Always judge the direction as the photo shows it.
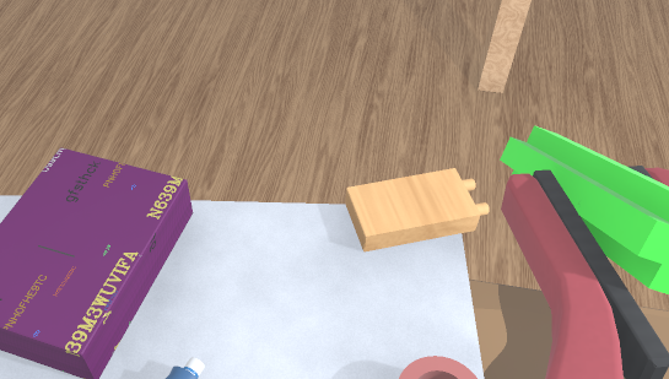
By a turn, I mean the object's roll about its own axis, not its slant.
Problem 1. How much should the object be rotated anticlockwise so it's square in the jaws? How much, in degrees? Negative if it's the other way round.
21
